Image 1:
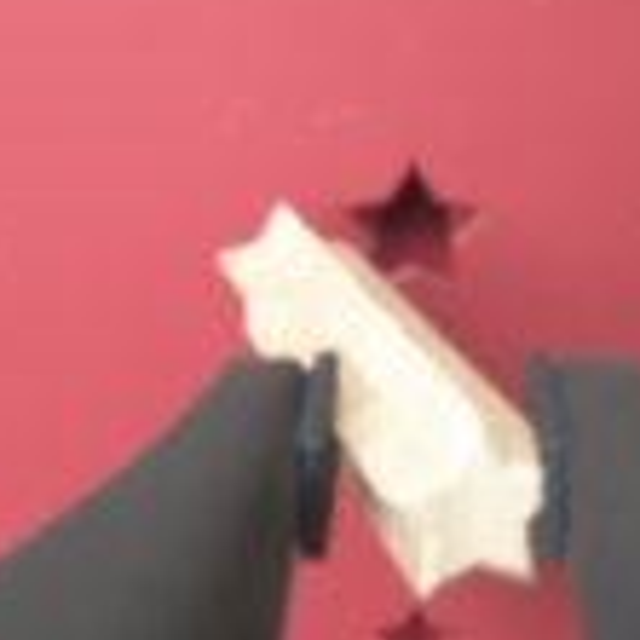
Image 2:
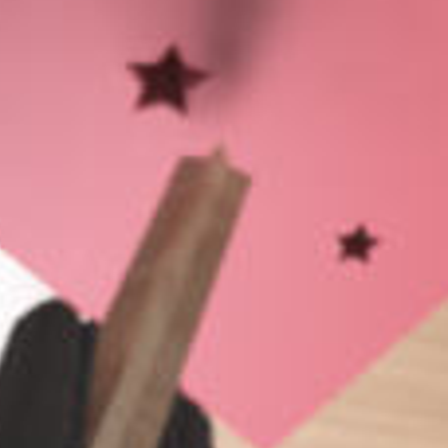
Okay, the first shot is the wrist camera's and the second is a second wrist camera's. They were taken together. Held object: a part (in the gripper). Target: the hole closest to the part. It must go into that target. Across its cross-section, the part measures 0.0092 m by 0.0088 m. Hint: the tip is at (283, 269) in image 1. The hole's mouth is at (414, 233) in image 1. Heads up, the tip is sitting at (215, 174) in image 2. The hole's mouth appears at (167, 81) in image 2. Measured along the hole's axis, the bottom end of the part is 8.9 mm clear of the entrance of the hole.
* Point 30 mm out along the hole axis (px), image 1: (409, 431)
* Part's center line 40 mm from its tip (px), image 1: (434, 458)
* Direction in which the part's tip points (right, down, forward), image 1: [-0.26, -0.29, 0.92]
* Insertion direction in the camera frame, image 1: [0.00, -0.47, 0.88]
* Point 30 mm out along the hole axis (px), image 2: (177, 250)
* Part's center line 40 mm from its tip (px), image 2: (109, 431)
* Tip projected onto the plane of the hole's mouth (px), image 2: (210, 129)
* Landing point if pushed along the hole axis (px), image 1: (292, 220)
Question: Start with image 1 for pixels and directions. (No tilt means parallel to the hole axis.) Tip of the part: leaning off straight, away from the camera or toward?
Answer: Away
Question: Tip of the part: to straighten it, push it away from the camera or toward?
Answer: Toward
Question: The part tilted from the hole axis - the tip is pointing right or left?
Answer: Left
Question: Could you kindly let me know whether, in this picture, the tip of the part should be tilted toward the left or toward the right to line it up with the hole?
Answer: The tip should be tilted toward the right.
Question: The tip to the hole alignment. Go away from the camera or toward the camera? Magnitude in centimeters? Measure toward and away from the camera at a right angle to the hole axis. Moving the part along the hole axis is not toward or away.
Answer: 0.0 cm
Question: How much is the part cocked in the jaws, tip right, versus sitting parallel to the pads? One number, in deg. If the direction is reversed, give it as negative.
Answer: -15.3
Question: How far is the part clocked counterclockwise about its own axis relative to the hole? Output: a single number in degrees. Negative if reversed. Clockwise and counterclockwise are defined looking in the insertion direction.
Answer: 0.0
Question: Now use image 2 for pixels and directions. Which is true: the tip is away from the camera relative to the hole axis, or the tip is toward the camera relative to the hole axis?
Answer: Away
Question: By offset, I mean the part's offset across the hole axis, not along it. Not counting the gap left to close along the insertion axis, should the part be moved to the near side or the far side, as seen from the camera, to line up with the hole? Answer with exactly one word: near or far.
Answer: near
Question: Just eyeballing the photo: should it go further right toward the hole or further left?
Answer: It should go further left.
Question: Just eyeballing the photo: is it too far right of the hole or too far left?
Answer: It's too far right.
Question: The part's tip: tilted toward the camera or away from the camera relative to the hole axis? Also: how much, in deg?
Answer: Away, 5.6 degrees
